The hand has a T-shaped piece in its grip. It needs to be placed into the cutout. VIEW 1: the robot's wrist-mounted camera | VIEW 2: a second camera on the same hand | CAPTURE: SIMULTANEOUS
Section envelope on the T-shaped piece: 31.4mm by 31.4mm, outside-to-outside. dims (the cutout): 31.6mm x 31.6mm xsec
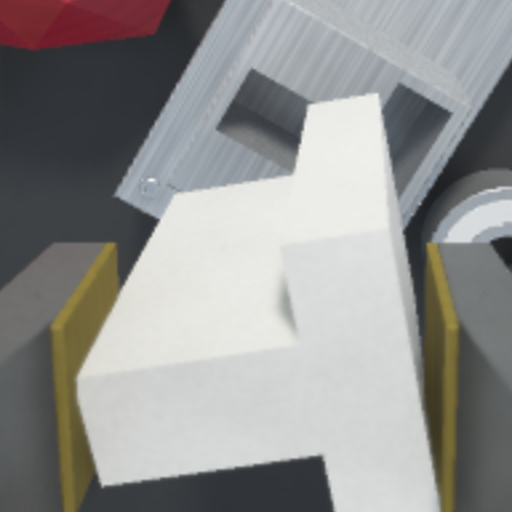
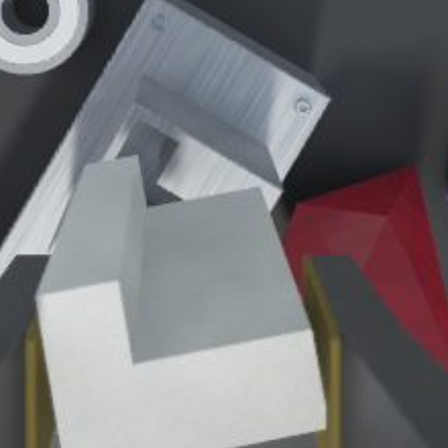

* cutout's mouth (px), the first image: (318, 146)
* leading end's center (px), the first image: (289, 214)
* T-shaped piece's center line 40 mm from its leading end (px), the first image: (254, 389)
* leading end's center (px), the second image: (183, 232)
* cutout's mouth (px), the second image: (165, 221)
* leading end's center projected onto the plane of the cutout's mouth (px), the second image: (183, 196)
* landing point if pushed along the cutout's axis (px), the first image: (295, 177)
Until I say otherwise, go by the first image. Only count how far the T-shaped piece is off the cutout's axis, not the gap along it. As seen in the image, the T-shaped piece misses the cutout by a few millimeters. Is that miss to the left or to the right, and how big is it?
To the left, 3.0 mm
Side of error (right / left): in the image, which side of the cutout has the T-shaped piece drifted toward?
Left
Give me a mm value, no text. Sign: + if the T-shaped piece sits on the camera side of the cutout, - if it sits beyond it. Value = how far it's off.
-5.7
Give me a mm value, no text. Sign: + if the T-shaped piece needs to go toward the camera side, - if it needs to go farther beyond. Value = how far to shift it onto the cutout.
5.7
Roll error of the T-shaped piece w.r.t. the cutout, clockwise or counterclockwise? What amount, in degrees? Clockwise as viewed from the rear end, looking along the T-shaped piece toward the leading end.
counterclockwise, 41°
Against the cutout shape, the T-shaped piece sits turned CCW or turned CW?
CCW
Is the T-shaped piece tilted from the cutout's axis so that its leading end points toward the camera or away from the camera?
toward
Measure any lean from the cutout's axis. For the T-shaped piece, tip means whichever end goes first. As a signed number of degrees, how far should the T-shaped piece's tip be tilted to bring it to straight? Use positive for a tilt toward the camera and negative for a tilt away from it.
-2°
